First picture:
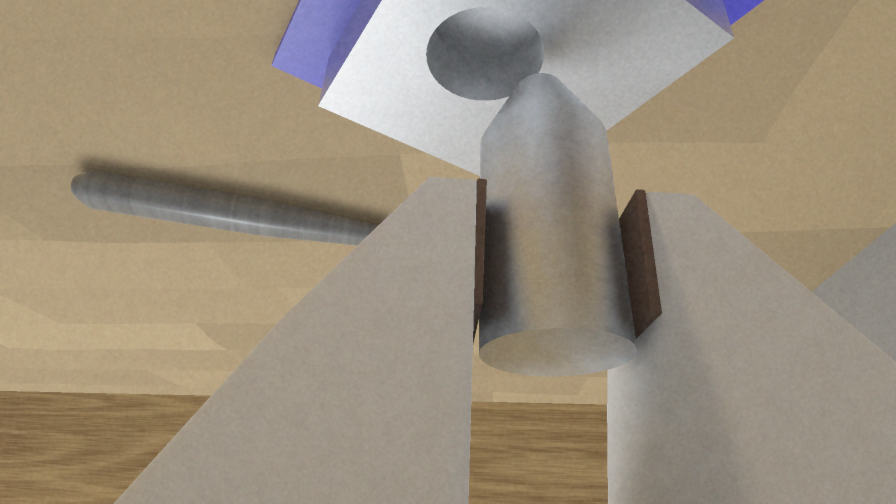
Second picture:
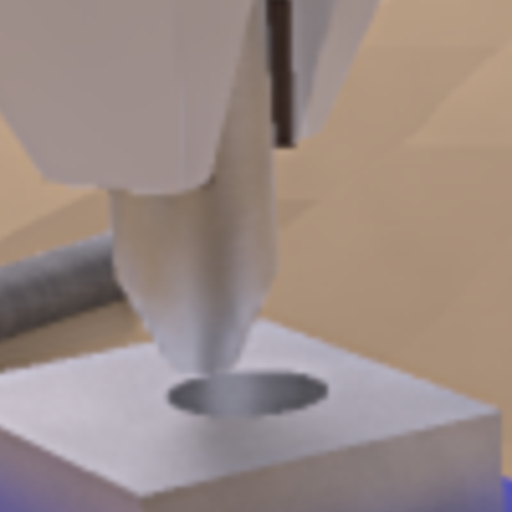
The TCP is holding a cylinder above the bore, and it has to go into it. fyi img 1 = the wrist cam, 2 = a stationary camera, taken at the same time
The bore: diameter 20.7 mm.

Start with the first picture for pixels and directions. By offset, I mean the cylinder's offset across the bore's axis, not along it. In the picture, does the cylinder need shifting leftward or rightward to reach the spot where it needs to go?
It needs shifting leftward.
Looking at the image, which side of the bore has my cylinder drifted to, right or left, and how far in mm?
Right, 9 mm
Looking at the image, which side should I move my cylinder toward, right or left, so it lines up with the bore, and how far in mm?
Left, 9 mm
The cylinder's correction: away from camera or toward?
Toward the camera.
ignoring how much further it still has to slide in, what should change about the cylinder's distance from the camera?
make it closer
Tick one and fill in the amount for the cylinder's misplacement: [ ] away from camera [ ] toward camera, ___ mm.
Away from camera, 2 mm
